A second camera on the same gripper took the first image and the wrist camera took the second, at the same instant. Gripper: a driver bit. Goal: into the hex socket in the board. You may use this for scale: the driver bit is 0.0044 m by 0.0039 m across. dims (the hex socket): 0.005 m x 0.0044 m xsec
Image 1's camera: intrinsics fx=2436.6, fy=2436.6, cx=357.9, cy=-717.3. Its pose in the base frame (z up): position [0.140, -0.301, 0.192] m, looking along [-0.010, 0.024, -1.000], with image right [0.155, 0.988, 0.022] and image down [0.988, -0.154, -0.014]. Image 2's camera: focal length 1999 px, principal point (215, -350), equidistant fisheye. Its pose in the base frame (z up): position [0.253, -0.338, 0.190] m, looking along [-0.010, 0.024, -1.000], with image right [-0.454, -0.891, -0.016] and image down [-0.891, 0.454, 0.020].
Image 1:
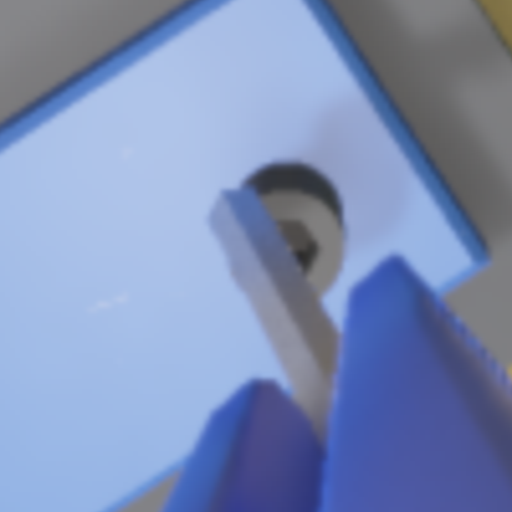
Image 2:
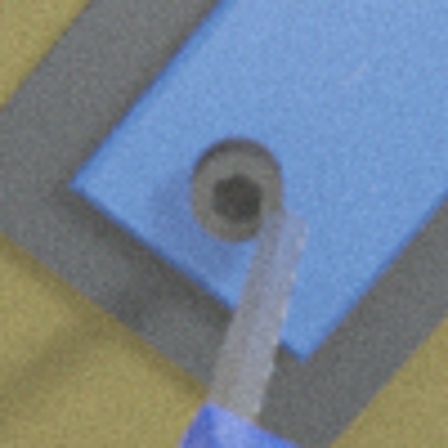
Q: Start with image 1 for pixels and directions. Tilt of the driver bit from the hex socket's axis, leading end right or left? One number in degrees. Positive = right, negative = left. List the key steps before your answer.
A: Leading end at (237, 215)
30 mm back along its center line: (313, 352)
If it were straight, that would be at (222, 403)
The difference has a component of 87.9 px right
At about 16.97 px/mm, that's 87.9 / 16.97 = 5.2 mm
Its back end leans asin(5.2 / 30) = 10° that way, so its leading end points left
Answer: -10
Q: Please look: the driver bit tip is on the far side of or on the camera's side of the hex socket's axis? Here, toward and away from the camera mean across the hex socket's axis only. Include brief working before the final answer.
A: Image 1: leading end at (237, 215), hex socket at (285, 250)
Image 2: leading end at (285, 228), hex socket at (236, 198)
Let g be the gap along the axis, d the offset away from image 1's camera, and s the offset to the right in image 1
s ≈ -3.6 mm
In image 1 it looks -2.3 mm out along the axis: 0.36 g + 0.93 d + 0.03 s = -2.3
In image 2 it looks 2.6 mm out along the axis: 0.29 g - 0.92 d + 0.27 s = 2.6
Solving: g = 2.2 mm, d = -3.2 mm
Answer: camera's side
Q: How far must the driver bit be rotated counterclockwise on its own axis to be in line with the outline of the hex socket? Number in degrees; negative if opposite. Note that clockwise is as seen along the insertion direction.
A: 0
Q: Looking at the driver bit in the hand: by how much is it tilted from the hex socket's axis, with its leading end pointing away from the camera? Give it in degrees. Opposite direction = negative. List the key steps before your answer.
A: Leading end at (237, 215)
30 mm back along its center line: (313, 352)
If it were straight, that would be at (222, 403)
The difference has a component of 50.2 px towards the camera
At about 17.08 px/mm, that's 50.2 / 17.08 = 2.9 mm
Its back end leans asin(2.9 / 30) = 6° that way, so its leading end points away from the camera
Answer: 6
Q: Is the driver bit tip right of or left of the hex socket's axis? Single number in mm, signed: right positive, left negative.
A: -3.6
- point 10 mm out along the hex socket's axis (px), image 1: (284, 307)
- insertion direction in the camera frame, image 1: [-0.02, 0.01, 1.00]
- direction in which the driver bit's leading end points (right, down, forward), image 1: [-0.20, 0.10, 0.97]
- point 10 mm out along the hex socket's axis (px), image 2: (236, 232)
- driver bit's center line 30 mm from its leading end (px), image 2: (235, 395)
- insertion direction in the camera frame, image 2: [0.02, -0.02, 1.00]
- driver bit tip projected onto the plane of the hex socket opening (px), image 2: (284, 220)
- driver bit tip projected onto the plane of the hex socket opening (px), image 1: (237, 204)
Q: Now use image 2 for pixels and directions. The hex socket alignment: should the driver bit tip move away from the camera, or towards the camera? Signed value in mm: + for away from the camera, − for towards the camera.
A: -2.2
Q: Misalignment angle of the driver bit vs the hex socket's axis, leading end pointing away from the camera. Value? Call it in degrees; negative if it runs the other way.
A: -8
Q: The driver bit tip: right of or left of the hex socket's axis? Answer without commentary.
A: right
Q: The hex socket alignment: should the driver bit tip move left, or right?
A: left
